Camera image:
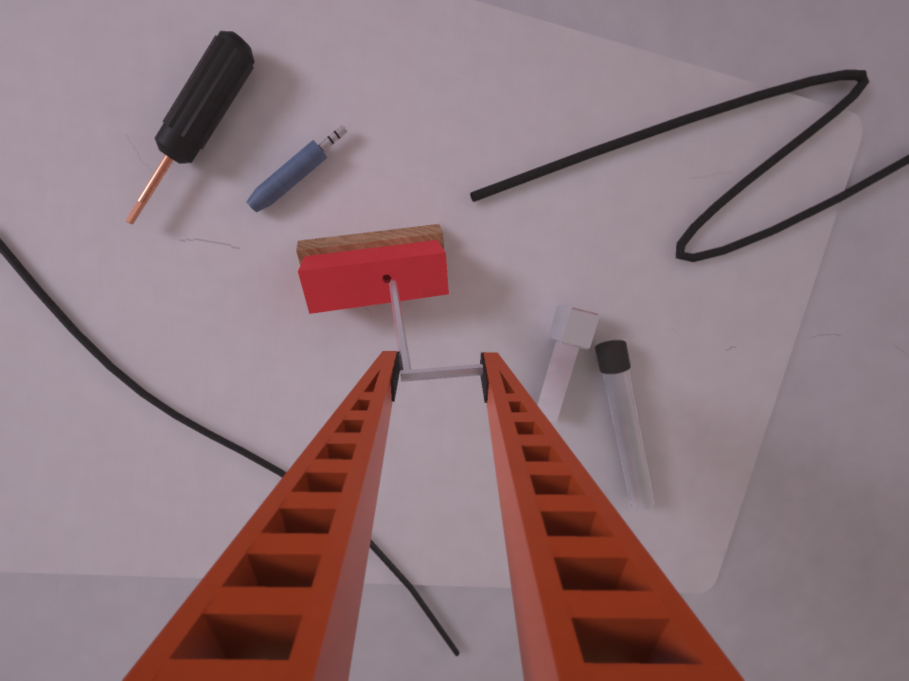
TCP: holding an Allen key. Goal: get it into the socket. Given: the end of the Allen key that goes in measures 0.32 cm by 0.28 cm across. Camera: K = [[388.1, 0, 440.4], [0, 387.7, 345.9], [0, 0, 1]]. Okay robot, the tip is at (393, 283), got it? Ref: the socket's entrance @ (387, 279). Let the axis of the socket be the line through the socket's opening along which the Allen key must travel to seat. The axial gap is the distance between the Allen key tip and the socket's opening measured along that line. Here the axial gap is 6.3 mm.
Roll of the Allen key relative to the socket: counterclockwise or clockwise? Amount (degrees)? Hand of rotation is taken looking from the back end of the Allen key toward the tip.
Can't tell exactly from this view: somewhere between 13 degrees clockwise and 19 degrees counterclockwise. I'd look again from closer, or from another side.

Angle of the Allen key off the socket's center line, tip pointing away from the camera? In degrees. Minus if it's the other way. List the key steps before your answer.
If it were straight, the Allen key would be seen about 20° from end-on
It's seen about 24° from end-on
Its back end leans 24 - 20 = 4° away from the camera, so its tip points toward the camera
Final answer: -4

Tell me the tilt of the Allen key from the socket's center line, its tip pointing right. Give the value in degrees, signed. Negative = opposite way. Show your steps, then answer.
Tip at (393, 283)
50 mm back along its center line: (403, 352)
If it were straight, that would be at (404, 341)
The difference has a component of 2.8 px left
At about 3.38 px/mm, that's 2.8 / 3.38 = 0.8 mm
Its back end leans asin(0.8 / 50) = 1° that way, so its tip points right
Final answer: +1
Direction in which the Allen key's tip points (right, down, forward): [-0.16, -0.55, 0.82]
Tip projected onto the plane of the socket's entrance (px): (392, 278)
